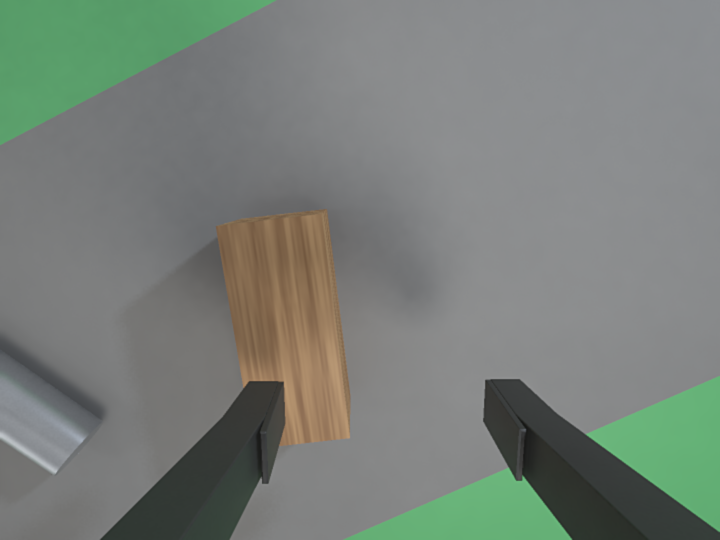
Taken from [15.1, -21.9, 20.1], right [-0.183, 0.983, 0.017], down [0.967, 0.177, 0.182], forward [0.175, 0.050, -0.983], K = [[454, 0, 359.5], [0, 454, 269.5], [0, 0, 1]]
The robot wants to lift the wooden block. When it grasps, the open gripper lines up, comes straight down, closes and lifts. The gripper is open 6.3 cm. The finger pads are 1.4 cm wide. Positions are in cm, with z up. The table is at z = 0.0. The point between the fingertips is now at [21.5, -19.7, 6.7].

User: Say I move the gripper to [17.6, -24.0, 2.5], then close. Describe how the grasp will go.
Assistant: It's held firmly, and lifts cleanly.

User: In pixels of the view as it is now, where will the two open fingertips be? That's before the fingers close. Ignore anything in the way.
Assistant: [206, 240] and [369, 239]

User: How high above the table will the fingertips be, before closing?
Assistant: 2.5 cm

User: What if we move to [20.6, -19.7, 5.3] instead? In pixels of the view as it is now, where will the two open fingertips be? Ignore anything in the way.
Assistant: [295, 358] and [477, 357]

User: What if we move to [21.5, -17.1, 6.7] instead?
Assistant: [366, 415] and [563, 413]
